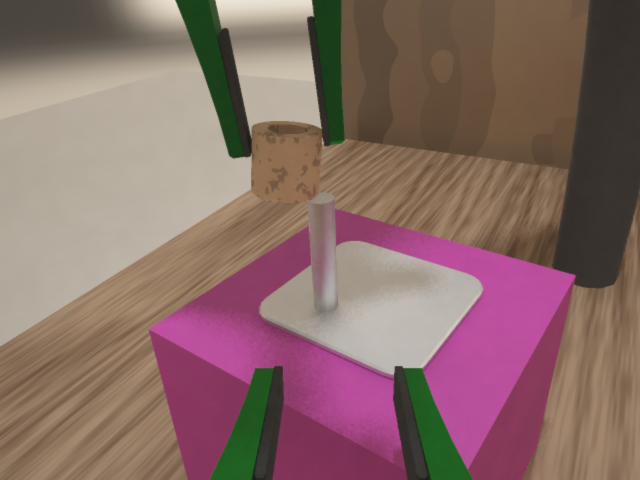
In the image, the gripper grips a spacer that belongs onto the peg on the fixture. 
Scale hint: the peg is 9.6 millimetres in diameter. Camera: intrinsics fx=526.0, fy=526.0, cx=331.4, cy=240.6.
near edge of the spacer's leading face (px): (285, 203)
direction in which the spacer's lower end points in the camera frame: [-0.07, 0.90, 0.42]
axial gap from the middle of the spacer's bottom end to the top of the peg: 5.8 mm
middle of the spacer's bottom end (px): (285, 191)
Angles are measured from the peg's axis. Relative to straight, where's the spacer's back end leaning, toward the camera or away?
It's leaning away from the camera.
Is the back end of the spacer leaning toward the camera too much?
No
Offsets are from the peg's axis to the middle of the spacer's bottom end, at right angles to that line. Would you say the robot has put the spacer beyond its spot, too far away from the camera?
No
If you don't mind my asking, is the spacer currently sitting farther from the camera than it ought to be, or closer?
closer
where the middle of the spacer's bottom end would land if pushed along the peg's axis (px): (286, 206)
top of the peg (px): (320, 198)
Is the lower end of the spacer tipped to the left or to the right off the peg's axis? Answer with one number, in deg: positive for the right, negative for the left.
-6
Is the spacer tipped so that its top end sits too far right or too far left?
right
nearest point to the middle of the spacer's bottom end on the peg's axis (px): (319, 182)
